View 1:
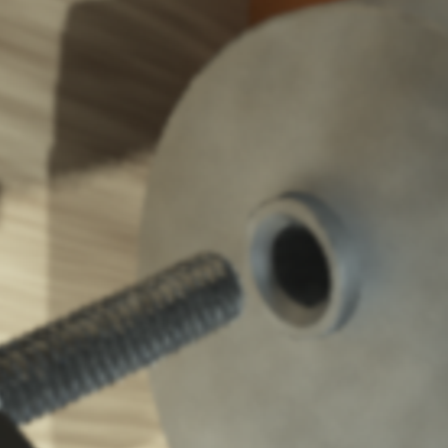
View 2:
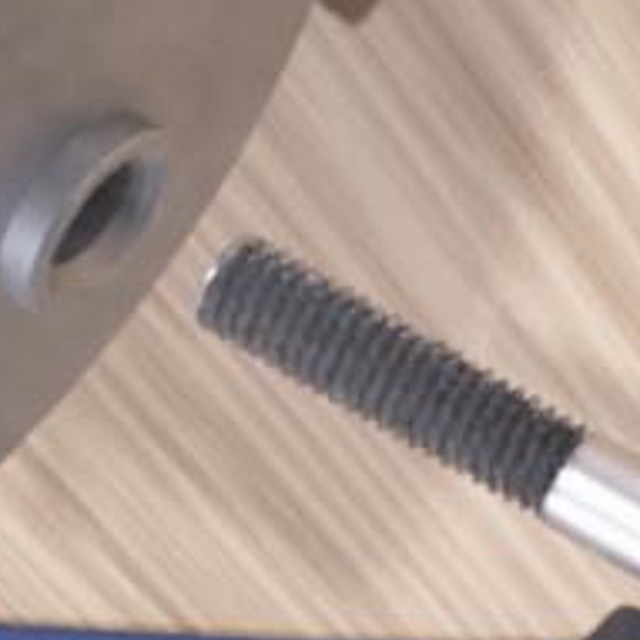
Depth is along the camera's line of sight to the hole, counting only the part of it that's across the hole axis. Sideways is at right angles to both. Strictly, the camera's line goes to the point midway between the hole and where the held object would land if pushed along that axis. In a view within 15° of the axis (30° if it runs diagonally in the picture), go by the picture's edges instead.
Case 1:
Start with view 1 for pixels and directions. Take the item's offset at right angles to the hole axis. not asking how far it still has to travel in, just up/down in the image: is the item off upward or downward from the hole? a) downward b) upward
b
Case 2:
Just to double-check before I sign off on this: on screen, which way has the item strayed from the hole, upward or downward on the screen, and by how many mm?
Upward, 1.6 mm
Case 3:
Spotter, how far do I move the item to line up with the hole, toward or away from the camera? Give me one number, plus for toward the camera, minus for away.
+1.5 mm
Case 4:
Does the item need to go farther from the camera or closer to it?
Closer to the camera, by 1.5 mm.
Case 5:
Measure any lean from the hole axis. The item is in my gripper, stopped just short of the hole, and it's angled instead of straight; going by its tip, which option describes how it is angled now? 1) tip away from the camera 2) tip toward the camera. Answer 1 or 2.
2
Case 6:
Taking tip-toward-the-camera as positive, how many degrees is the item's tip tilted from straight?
2.2 degrees
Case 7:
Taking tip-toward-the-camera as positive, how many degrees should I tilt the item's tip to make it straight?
-2.2 degrees
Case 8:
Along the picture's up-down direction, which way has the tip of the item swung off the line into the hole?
Upward
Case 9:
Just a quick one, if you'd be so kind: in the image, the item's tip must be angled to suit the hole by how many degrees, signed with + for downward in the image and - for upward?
+4.1°
